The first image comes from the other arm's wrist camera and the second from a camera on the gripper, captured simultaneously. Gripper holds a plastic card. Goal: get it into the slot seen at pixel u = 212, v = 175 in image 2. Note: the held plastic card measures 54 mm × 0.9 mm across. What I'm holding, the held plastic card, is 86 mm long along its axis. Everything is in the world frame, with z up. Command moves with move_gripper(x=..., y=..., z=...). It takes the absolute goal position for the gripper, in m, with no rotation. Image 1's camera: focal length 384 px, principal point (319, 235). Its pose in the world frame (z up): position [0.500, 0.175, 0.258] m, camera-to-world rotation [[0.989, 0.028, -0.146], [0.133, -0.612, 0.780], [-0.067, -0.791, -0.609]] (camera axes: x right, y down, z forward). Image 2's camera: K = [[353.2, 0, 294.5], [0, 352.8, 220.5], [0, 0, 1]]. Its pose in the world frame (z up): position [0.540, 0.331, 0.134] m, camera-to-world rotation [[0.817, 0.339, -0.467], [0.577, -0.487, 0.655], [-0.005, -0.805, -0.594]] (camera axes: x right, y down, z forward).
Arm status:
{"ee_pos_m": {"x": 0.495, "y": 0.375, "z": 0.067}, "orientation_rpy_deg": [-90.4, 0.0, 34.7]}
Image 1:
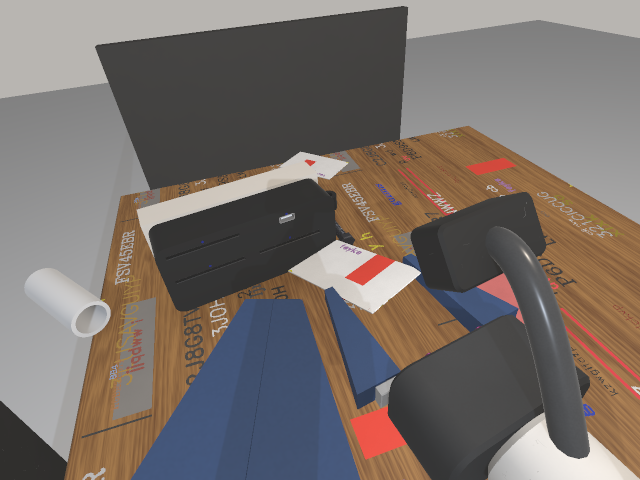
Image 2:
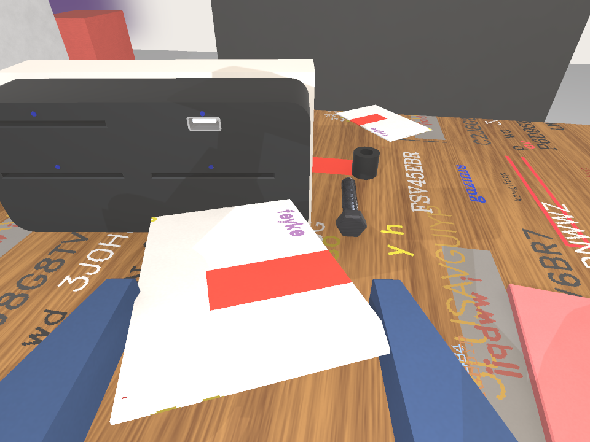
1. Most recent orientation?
[-90.4, 0.0, 34.7]
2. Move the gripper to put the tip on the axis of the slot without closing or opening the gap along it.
move_gripper(x=0.487, y=0.370, z=0.068)
